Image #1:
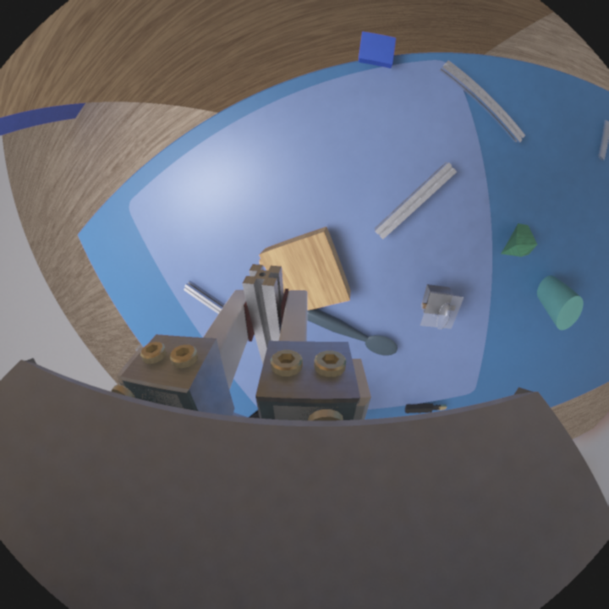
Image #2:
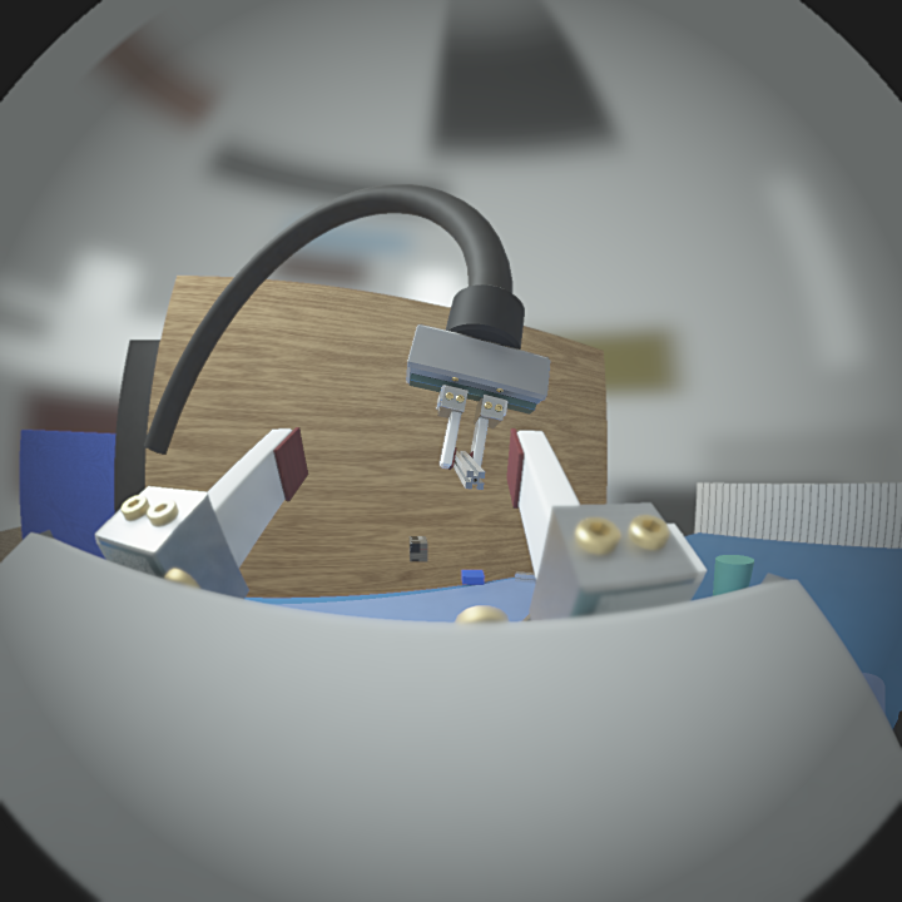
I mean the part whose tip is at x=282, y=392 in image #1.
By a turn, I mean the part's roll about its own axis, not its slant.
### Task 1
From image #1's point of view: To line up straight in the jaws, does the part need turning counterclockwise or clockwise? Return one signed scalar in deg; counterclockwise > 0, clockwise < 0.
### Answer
+8
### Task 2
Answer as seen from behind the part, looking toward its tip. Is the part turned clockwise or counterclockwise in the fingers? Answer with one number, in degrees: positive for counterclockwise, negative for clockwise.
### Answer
-8
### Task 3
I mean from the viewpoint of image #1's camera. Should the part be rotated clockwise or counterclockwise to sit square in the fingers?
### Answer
Counterclockwise
